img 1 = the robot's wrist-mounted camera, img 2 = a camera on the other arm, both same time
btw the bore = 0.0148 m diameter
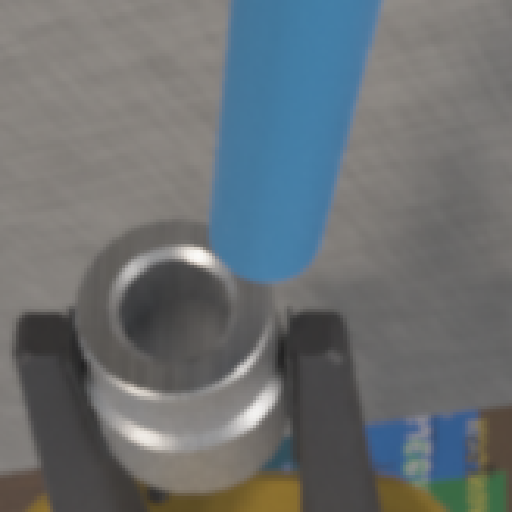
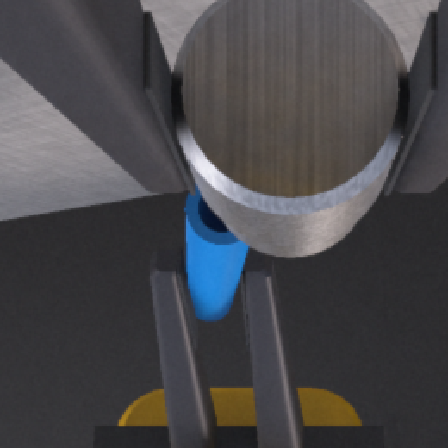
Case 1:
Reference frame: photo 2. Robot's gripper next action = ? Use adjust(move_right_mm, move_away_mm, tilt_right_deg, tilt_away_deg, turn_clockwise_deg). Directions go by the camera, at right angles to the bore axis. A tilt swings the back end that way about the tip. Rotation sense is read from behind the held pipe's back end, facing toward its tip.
adjust(12.6, -2.2, 7, 0, 0)
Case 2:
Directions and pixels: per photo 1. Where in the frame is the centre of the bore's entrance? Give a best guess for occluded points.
(174, 305)
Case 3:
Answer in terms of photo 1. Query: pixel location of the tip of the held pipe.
(265, 230)
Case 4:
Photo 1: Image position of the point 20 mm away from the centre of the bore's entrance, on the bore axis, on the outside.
(158, 234)
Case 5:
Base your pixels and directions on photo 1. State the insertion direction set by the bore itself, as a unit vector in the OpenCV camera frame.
[0.00, 0.41, 0.91]
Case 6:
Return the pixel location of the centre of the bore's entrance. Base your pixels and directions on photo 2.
(290, 177)
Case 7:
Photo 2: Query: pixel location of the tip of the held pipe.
(222, 208)
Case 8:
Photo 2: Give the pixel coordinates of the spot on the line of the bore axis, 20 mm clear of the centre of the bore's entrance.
(290, 208)
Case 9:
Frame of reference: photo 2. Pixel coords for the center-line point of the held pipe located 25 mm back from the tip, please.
(217, 239)
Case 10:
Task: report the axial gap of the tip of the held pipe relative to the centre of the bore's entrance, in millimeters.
20.6 mm
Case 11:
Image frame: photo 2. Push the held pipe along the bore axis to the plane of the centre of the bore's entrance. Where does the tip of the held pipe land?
(211, 177)
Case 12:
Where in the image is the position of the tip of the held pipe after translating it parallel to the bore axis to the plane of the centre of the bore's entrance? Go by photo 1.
(271, 304)
